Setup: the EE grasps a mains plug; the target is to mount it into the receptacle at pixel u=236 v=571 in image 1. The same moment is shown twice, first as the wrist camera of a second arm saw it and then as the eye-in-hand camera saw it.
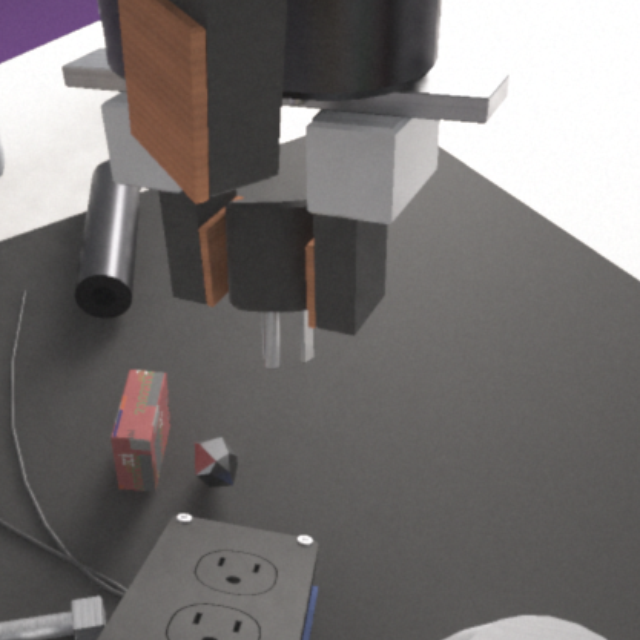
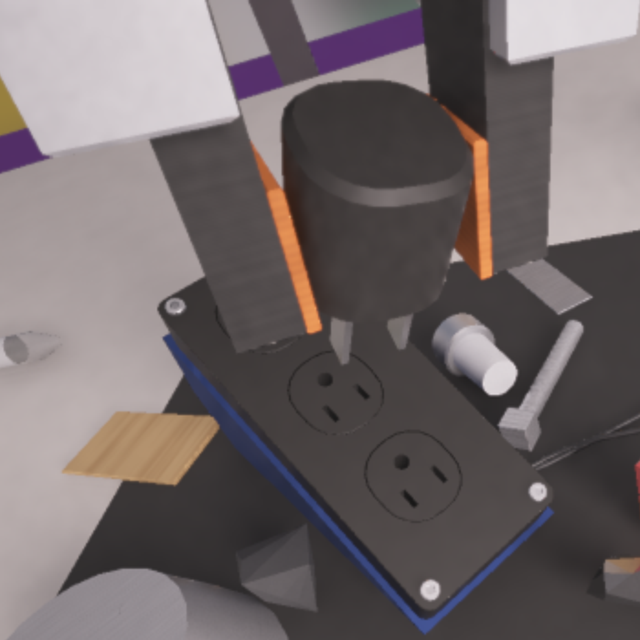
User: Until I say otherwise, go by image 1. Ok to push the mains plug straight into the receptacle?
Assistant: Not yet. Swing the mains plug's tail end 9 degrees to the right, pivoting on its tip. Twist it 18 degrees anticlockwise, as seen from its tail end. Move the mains plug 5.8 mm to the left and 14.3 mm away from the viewer. Then guide it straight in.

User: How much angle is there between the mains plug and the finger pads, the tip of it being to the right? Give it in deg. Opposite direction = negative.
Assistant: 8
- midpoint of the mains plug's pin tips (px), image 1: [281, 363]
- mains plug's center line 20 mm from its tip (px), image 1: [279, 297]
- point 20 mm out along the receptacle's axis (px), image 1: [242, 520]
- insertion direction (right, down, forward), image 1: [-0.10, 0.94, 0.31]
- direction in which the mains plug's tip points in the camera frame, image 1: [0.05, 0.95, 0.30]
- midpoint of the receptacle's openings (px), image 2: [413, 474]
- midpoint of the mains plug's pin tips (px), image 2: [358, 326]
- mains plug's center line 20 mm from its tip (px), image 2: [366, 261]
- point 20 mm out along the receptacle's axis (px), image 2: [416, 452]
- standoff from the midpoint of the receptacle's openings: 80.1 mm
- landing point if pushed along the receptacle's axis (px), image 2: [368, 458]
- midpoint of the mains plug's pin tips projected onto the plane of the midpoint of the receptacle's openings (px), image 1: [250, 594]
